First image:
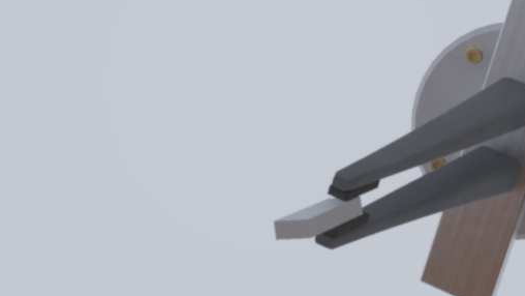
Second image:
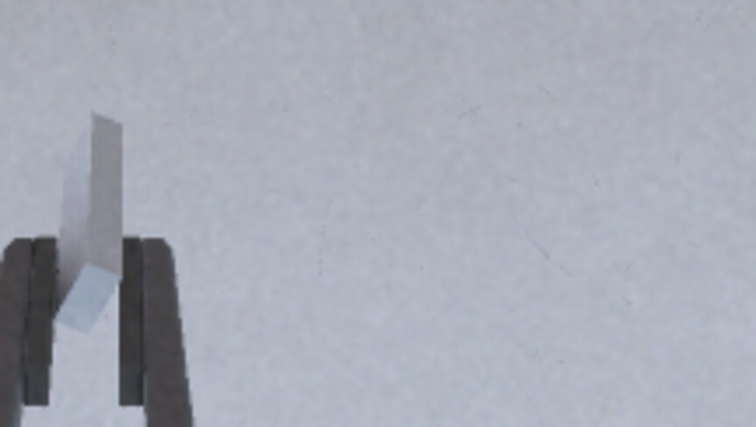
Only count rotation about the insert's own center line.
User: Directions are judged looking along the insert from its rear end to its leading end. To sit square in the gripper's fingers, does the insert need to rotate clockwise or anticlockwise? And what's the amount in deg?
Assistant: Anticlockwise, 26°

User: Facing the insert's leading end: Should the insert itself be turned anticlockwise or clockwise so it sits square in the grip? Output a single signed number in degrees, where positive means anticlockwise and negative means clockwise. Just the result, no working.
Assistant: -26

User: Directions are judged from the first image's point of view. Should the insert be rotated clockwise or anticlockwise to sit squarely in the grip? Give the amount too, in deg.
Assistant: Clockwise, 26°

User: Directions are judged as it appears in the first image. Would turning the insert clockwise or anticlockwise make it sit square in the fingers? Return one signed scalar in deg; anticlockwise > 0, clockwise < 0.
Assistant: -26

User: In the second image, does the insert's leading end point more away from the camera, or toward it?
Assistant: Away
